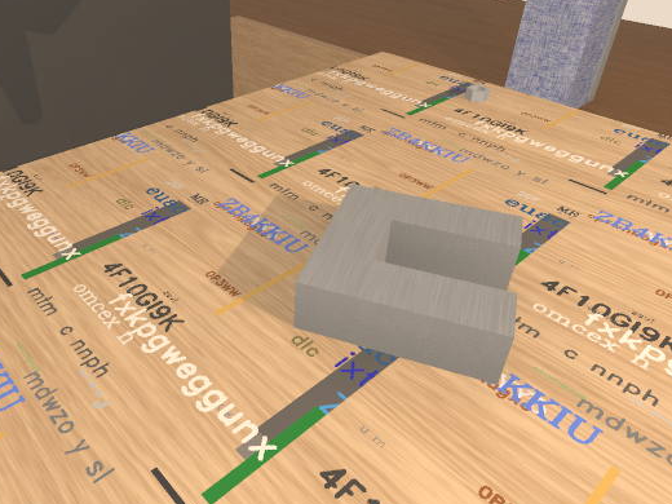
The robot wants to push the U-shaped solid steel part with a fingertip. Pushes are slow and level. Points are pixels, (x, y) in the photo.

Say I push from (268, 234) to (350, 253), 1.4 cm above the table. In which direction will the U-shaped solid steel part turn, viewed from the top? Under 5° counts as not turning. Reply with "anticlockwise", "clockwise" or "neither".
neither
